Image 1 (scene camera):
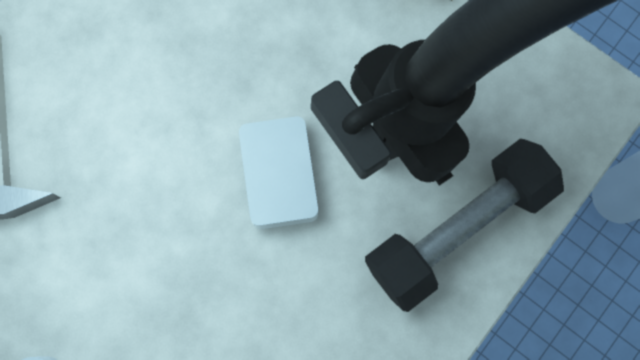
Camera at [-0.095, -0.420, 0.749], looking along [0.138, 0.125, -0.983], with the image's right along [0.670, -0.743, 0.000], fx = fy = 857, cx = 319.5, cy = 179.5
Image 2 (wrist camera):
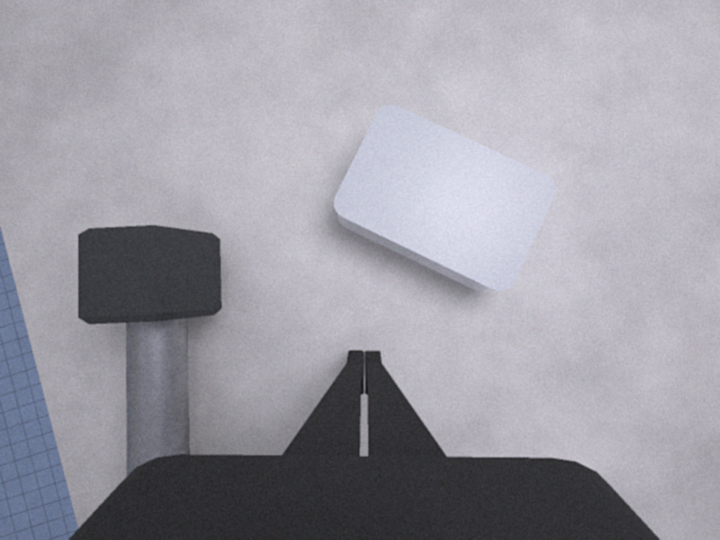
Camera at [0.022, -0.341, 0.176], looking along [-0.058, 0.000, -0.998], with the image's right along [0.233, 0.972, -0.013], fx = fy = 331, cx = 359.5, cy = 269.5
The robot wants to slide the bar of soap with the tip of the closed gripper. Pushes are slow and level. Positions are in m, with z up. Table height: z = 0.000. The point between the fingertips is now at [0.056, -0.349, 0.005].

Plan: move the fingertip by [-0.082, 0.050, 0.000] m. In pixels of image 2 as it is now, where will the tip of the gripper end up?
[420, 180]

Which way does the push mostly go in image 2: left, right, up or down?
up

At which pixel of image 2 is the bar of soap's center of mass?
[438, 203]

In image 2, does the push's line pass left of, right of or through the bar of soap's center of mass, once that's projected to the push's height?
Left of it

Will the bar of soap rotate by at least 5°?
Yes.
